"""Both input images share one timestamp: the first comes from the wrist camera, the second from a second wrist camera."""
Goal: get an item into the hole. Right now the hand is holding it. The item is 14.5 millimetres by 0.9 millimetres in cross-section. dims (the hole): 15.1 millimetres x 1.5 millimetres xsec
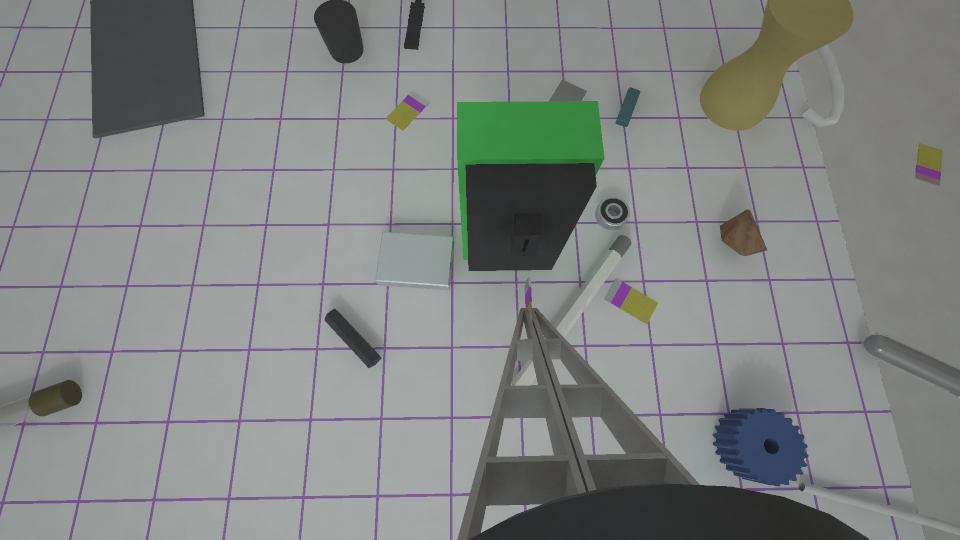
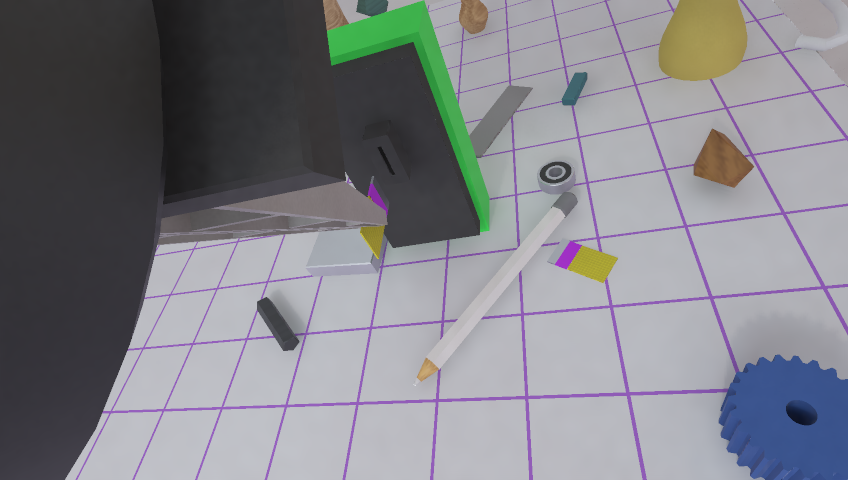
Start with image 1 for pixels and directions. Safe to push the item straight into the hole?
Yes. It's lined up and straight, so guide it straight in.
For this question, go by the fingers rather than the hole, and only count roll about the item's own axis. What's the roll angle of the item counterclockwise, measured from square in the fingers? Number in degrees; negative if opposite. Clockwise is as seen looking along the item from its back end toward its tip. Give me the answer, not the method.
0
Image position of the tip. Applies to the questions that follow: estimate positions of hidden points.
(527, 281)
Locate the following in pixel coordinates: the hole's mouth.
(525, 246)
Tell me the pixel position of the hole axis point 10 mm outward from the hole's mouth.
(526, 268)
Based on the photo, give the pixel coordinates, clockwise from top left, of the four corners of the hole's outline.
(525, 239), (529, 239), (525, 252), (521, 252)
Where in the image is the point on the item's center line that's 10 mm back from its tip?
(528, 305)
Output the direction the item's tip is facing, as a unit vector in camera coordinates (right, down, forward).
[-0.02, -0.95, 0.30]
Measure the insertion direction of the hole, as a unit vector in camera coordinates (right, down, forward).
[-0.02, -0.95, 0.30]
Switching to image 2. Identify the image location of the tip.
(380, 189)
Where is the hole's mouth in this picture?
(386, 161)
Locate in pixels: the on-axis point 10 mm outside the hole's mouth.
(383, 179)
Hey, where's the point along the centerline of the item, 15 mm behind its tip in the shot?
(374, 219)
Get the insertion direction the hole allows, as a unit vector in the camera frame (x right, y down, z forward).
[0.08, -0.77, 0.63]
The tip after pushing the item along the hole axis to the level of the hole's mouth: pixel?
(386, 161)
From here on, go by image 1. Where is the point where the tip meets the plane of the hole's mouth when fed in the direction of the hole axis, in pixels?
(525, 246)
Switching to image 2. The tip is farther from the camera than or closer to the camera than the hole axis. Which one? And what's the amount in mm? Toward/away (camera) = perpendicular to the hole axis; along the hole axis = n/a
0.0 mm
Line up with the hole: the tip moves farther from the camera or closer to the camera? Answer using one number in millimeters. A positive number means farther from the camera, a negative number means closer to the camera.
0.0
